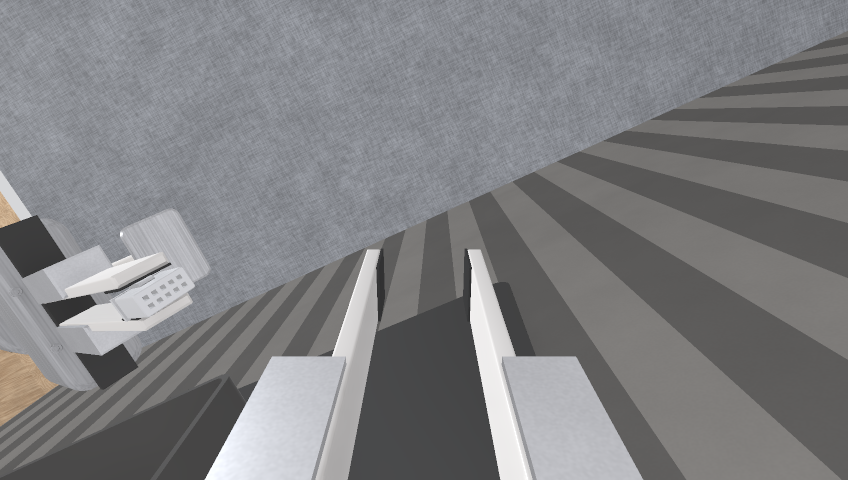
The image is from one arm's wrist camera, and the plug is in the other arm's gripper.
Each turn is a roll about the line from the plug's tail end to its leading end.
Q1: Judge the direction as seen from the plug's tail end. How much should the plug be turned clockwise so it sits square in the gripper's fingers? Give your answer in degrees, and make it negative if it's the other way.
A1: -3.3
